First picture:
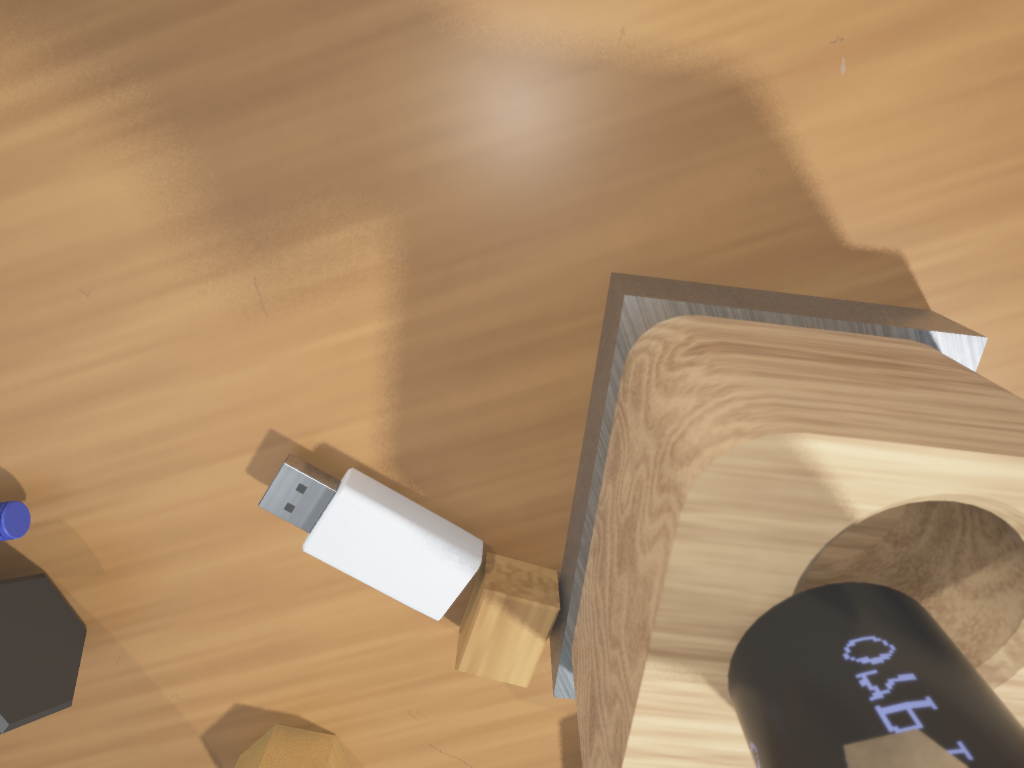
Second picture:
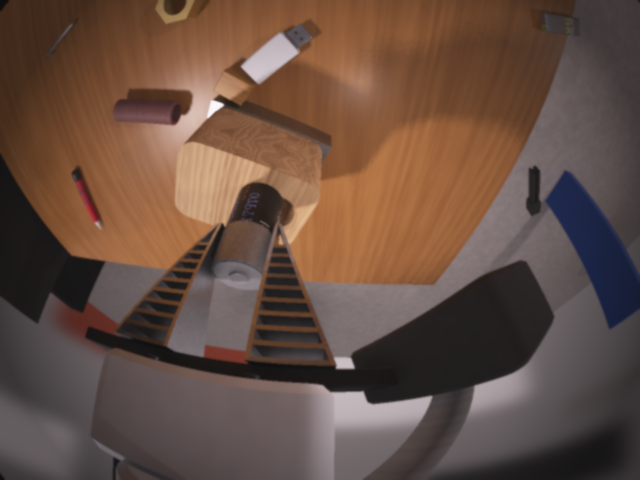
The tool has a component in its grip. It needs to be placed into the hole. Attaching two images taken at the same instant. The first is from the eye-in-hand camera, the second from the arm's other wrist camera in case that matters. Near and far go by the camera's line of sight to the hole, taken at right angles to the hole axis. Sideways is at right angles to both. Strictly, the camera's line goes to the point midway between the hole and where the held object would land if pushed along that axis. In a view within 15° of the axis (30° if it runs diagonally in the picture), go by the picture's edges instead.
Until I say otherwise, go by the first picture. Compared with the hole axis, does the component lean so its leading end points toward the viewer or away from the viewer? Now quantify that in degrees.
Toward, 0.8°
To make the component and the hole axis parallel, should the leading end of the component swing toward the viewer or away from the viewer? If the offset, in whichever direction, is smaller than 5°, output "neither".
neither
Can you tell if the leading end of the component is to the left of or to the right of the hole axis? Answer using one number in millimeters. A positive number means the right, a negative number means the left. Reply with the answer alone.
-12
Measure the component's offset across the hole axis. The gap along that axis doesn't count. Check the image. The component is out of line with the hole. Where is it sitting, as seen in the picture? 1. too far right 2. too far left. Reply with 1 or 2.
2
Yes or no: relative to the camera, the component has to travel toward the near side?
Yes
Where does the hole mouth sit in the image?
(923, 612)
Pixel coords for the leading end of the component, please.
(833, 668)
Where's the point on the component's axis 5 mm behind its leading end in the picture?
(851, 699)
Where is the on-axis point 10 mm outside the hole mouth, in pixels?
(973, 674)
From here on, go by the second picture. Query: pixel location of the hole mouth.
(270, 214)
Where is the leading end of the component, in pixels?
(260, 200)
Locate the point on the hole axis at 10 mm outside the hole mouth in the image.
(267, 226)
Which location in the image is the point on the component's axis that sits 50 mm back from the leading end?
(238, 276)
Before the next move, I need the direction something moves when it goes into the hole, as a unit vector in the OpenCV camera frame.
[0.02, -0.78, 0.63]
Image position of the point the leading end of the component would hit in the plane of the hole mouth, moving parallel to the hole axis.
(260, 199)
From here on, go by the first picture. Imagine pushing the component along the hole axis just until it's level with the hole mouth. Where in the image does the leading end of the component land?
(832, 666)
